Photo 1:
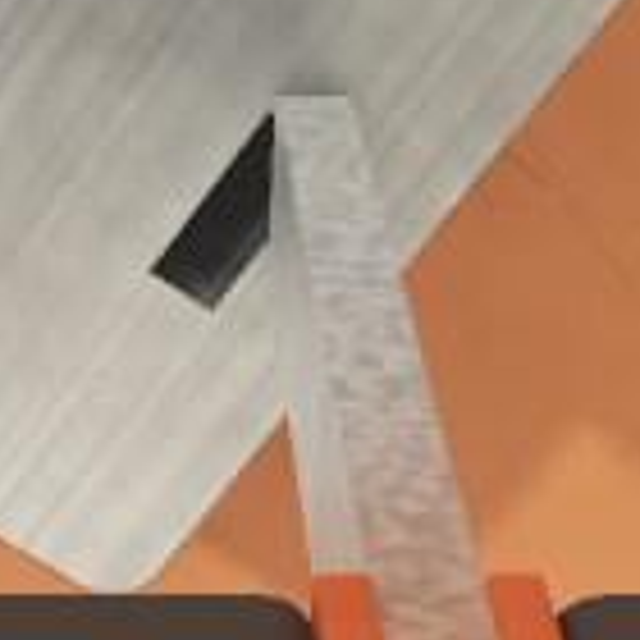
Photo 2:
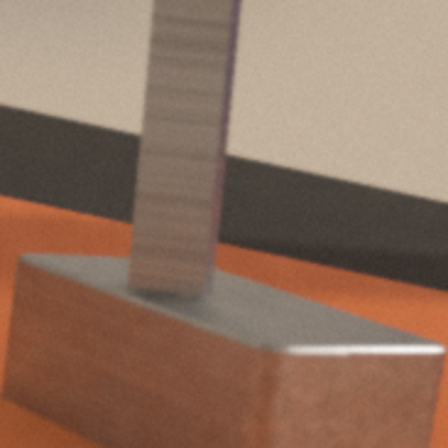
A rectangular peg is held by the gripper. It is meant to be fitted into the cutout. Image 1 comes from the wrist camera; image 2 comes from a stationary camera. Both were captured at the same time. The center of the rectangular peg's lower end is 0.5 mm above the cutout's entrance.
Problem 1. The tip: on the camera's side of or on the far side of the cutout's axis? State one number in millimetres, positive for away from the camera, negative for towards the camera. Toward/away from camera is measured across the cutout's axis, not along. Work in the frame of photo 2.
-4
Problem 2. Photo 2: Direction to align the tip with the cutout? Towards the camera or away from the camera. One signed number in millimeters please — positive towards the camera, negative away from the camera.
-4
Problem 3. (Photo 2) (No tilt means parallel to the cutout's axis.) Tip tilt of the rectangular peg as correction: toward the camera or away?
As correction, the tip should be tilted 3° away from the camera.
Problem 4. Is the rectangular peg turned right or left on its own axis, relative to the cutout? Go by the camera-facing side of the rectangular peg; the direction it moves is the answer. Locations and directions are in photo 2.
right
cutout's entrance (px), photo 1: (239, 214)
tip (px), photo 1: (307, 190)
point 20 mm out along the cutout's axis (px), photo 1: (280, 372)
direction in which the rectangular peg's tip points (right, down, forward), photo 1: [0.00, -0.56, 0.83]
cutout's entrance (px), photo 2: (167, 289)
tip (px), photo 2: (169, 290)
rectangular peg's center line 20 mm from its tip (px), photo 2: (185, 132)
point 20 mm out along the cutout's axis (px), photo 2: (188, 134)
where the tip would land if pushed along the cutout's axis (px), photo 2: (169, 294)
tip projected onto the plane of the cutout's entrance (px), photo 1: (306, 187)
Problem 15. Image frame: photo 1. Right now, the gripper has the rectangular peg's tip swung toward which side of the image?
Right
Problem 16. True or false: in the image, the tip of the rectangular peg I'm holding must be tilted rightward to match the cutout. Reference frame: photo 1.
False
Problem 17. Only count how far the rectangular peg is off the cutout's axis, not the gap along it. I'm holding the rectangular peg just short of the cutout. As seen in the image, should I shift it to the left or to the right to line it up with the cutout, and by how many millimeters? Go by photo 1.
To the left, 4 mm
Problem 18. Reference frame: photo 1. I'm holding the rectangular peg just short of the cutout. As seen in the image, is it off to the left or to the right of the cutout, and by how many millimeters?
To the right, 4 mm
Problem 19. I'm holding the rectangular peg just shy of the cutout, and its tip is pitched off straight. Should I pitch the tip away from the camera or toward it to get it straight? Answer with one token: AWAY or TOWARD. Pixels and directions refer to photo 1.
AWAY
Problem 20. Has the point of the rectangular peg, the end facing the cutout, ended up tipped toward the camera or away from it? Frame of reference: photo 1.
Toward the camera
